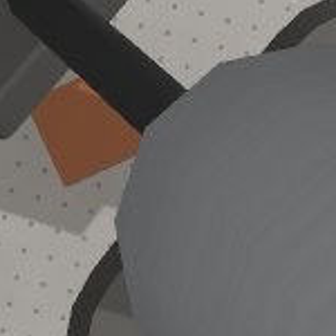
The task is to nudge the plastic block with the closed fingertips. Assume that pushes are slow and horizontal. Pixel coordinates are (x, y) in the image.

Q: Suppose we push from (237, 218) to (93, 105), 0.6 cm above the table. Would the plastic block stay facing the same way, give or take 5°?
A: No.
